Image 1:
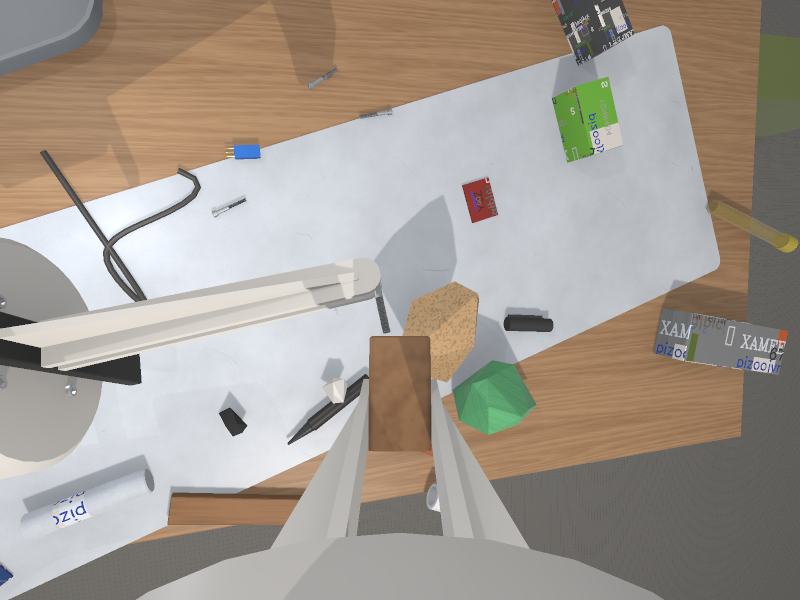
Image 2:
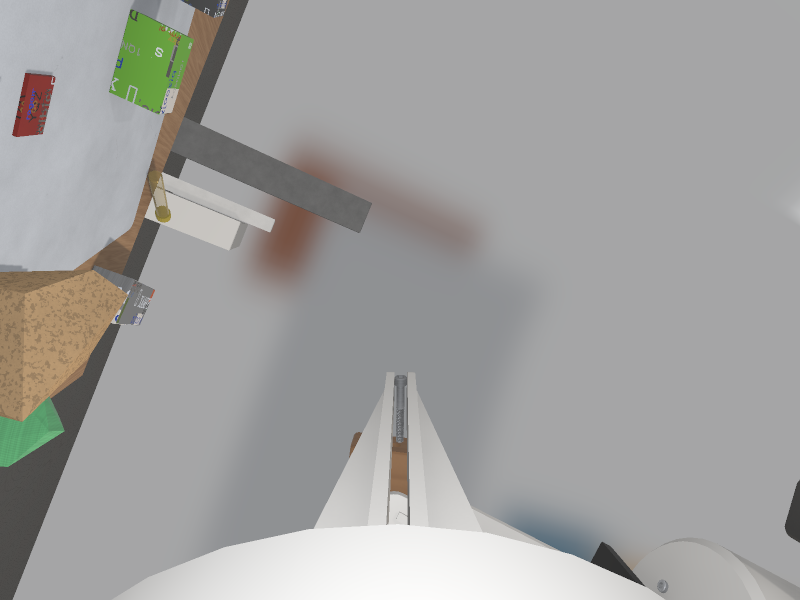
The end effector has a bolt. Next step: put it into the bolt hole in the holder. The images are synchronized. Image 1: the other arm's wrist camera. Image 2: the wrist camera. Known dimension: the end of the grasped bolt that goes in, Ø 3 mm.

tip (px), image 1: (386, 332)
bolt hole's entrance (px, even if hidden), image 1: (395, 340)
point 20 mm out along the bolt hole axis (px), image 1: (395, 286)
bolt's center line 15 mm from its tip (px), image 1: (378, 293)
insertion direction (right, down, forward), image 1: [0.00, 0.99, -0.16]
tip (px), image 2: (399, 440)
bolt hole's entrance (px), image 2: (395, 445)
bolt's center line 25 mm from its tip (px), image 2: (400, 377)
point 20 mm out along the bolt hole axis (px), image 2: (401, 392)
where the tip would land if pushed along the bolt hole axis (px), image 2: (398, 448)
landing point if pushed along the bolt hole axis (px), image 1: (386, 339)
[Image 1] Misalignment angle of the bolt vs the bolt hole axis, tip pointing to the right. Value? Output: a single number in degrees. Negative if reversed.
12
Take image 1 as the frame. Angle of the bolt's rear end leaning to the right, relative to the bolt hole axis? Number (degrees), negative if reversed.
-12
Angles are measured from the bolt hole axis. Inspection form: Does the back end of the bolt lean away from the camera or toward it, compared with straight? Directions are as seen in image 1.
The back end leans 6° away from the camera.
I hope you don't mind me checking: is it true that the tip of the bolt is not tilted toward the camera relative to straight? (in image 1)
No
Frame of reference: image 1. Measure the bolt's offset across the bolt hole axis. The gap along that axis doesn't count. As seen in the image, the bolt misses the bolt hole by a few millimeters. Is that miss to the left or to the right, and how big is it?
To the left, 3.2 mm
